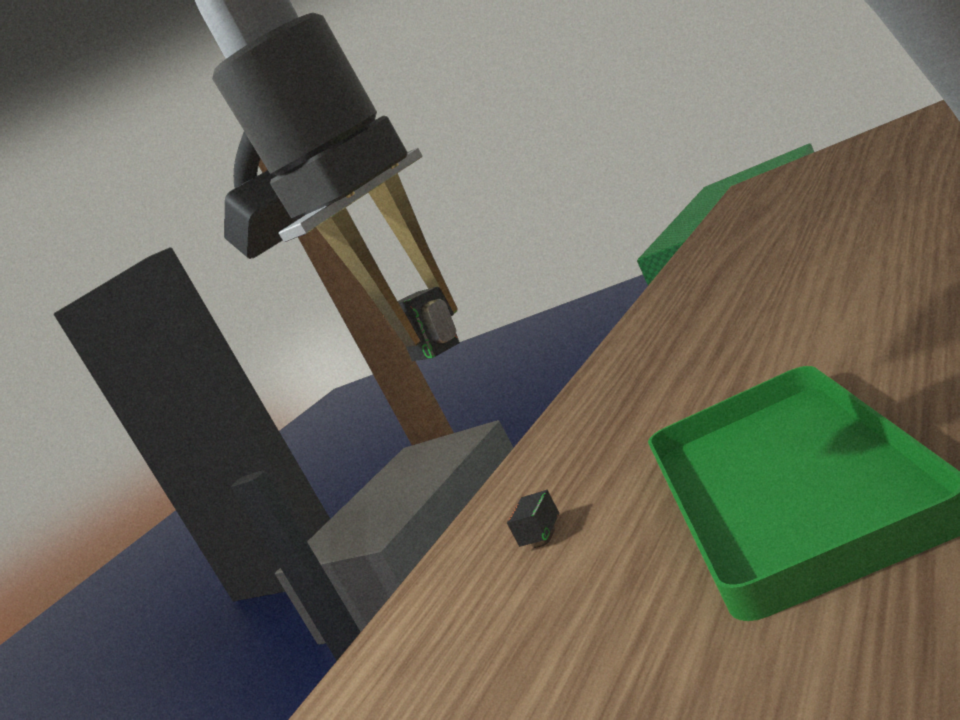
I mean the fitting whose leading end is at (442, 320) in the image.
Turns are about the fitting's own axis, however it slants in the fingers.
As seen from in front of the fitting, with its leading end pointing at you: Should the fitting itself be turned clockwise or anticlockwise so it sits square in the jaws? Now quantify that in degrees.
anticlockwise, 10 deg
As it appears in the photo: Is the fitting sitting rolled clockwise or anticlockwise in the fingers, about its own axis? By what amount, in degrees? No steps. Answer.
clockwise, 10 deg
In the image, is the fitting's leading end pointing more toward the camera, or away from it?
toward
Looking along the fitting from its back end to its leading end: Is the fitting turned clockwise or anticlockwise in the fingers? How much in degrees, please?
anticlockwise, 10 deg
